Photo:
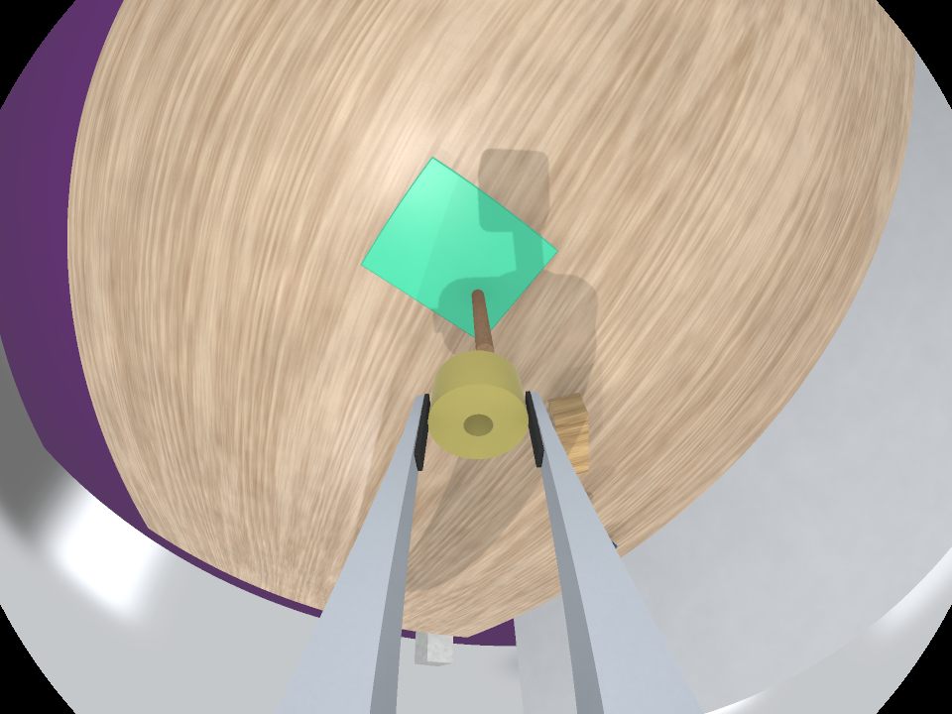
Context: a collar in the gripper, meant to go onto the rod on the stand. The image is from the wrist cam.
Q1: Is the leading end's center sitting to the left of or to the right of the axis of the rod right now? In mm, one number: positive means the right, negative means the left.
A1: -3.9

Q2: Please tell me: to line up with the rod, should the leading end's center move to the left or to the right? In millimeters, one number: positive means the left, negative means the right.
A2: -3.9

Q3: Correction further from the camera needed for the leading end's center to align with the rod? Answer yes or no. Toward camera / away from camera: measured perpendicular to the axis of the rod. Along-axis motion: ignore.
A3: yes

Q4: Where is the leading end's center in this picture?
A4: (477, 388)

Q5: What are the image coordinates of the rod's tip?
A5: (485, 353)

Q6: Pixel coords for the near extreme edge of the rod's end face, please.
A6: (484, 347)

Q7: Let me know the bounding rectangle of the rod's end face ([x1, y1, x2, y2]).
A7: [479, 347, 491, 358]

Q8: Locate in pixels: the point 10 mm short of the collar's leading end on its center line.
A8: (477, 407)

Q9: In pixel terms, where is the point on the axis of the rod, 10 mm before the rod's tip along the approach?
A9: (487, 367)

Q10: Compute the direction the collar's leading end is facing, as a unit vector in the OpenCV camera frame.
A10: [-0.01, -0.50, 0.87]

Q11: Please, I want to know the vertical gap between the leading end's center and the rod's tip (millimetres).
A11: 25.0

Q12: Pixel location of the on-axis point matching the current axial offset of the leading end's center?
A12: (490, 391)

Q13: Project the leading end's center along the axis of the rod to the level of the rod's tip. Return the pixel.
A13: (474, 350)

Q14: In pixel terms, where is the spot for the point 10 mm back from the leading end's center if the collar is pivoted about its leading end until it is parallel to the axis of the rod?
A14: (478, 407)

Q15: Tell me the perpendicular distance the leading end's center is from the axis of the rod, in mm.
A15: 4.3

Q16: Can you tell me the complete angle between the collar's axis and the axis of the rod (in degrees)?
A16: 1
